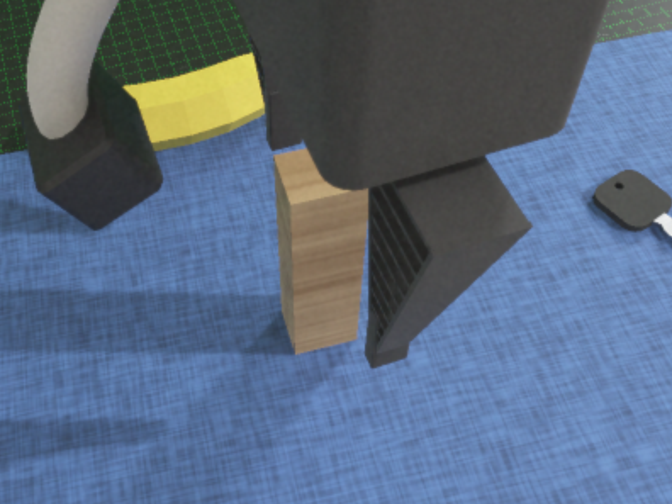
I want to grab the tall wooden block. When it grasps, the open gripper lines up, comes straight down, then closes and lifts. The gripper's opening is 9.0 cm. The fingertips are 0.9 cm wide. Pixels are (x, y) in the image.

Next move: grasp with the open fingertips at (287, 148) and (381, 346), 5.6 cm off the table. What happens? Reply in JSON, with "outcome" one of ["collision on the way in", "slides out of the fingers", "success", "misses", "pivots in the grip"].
{"outcome": "success"}
